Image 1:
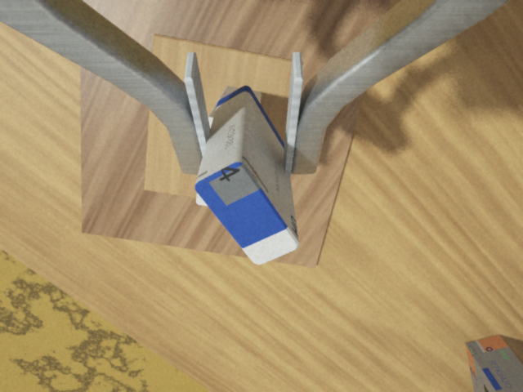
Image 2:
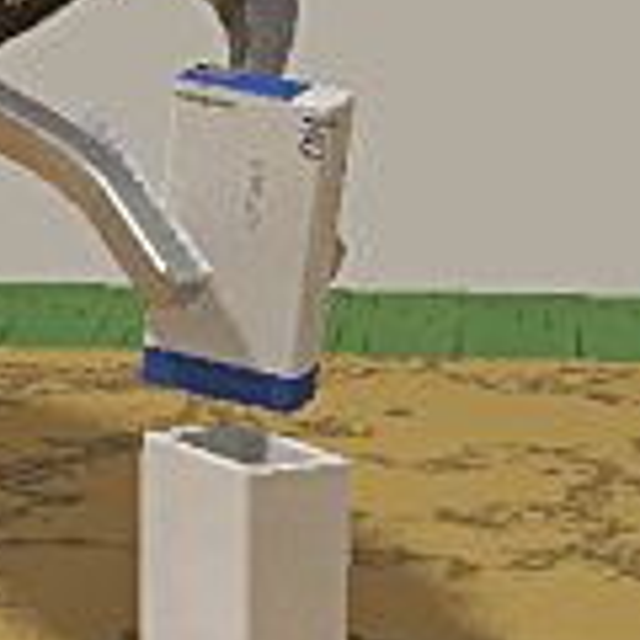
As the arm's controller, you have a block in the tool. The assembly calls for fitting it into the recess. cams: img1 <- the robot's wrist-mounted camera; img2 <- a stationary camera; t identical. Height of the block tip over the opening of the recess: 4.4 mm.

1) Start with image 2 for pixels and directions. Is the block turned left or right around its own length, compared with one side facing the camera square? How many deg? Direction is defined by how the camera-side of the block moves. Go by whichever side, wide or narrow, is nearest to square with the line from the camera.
18.3° left
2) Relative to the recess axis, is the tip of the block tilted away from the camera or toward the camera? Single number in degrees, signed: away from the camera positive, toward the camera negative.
7.4
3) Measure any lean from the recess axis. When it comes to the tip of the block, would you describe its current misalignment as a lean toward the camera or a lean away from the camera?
Away
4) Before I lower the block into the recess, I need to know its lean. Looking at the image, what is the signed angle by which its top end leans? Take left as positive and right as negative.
-6.4°
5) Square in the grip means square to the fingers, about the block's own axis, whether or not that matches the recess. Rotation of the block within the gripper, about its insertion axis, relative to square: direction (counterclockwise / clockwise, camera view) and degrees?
counterclockwise, 30.1°
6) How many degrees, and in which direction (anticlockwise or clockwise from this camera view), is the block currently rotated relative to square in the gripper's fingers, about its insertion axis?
30.1°, anticlockwise
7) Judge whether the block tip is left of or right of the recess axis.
Left
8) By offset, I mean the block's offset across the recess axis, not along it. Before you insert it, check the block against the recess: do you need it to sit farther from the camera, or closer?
Closer
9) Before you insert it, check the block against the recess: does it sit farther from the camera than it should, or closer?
Farther
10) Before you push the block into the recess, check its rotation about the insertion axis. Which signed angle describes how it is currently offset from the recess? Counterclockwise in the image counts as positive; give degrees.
+40.3°
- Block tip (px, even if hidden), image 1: [253, 126]
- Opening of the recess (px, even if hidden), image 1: [227, 166]
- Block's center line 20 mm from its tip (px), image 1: [251, 162]
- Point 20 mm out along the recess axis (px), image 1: [220, 194]
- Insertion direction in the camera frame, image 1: [0.00, -0.40, 0.92]
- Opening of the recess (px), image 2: [244, 447]
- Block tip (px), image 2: [227, 390]
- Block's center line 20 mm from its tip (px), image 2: [246, 242]
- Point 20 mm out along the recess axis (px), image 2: [246, 289]
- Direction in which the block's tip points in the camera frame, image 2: [-0.13, 0.96, 0.24]
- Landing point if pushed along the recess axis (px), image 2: [226, 423]
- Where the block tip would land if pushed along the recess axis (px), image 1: [253, 123]
